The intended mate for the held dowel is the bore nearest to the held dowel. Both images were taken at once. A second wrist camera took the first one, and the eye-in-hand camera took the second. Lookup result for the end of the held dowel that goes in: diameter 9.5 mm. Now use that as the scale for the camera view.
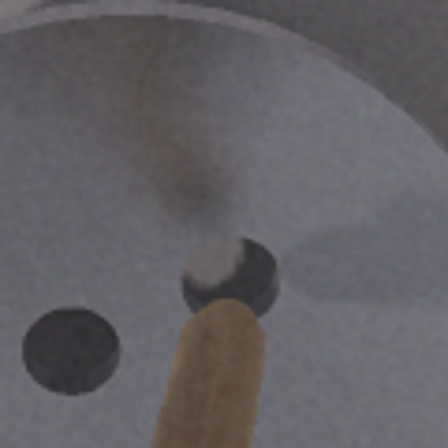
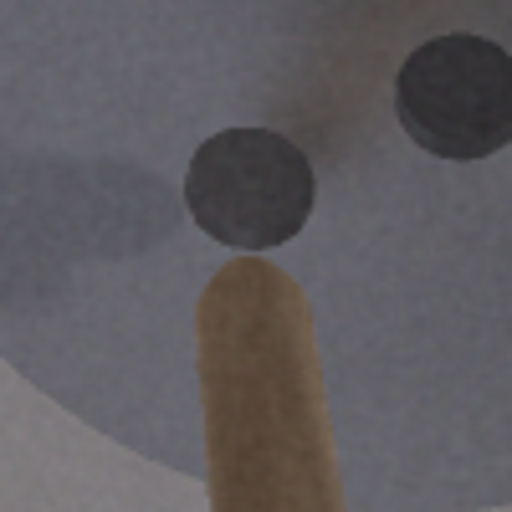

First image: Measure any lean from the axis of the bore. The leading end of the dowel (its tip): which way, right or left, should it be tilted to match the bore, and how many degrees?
Left, 9.4°
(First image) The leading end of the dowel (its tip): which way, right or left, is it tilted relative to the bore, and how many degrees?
Right, 9.4°
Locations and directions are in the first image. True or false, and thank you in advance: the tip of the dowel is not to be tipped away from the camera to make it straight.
True
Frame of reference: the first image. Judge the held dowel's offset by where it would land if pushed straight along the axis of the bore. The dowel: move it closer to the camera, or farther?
Farther
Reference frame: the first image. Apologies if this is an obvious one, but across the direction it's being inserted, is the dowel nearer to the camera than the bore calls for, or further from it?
nearer
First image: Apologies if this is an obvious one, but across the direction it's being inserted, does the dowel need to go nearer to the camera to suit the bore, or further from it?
further
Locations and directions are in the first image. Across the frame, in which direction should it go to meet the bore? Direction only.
right
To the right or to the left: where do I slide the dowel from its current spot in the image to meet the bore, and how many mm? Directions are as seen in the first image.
To the right, 1 mm
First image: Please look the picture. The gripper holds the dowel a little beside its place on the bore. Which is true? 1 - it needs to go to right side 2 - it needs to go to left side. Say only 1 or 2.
1
